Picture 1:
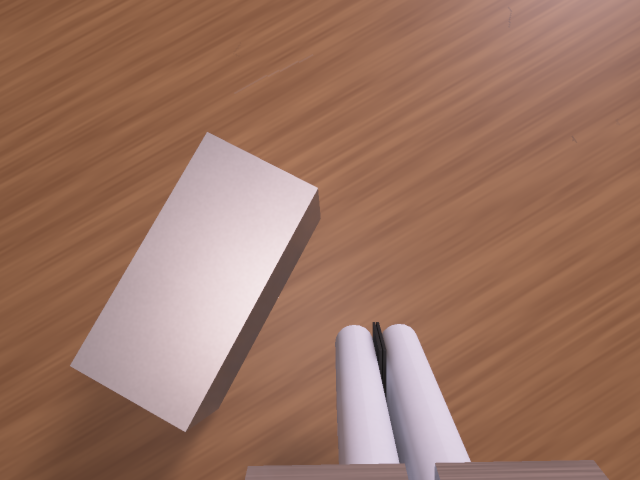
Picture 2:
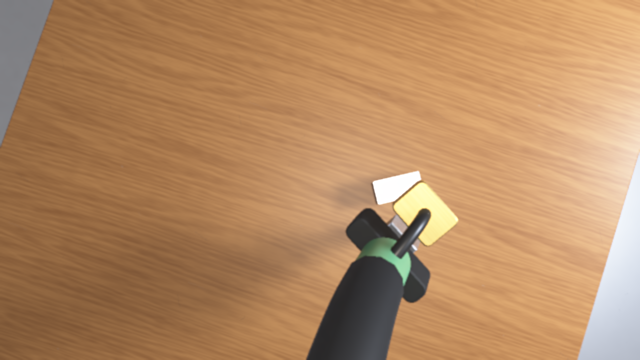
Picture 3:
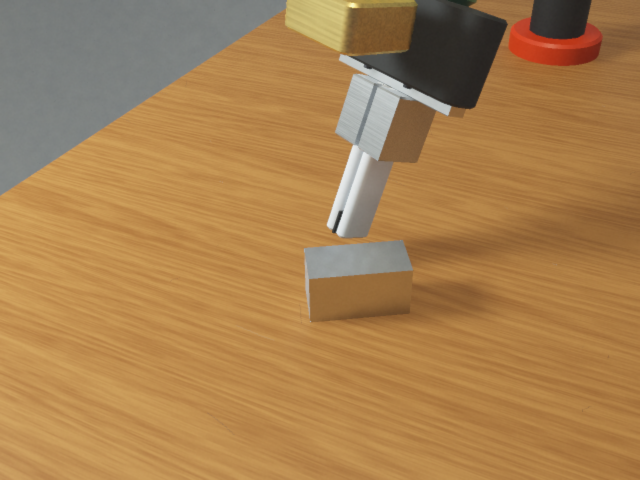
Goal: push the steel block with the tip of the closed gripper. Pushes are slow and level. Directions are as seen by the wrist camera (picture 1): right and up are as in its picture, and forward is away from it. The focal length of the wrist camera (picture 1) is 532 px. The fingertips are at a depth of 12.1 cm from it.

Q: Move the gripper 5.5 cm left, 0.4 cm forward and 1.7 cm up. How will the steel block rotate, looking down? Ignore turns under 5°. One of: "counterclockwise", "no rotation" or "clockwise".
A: clockwise

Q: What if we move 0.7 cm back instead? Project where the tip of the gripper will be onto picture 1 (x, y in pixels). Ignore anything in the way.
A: [379, 378]

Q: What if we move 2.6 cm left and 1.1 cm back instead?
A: [257, 383]

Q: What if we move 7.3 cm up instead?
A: [375, 50]

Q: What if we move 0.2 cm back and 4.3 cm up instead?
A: [376, 180]

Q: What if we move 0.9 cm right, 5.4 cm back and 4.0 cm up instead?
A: [489, 159]
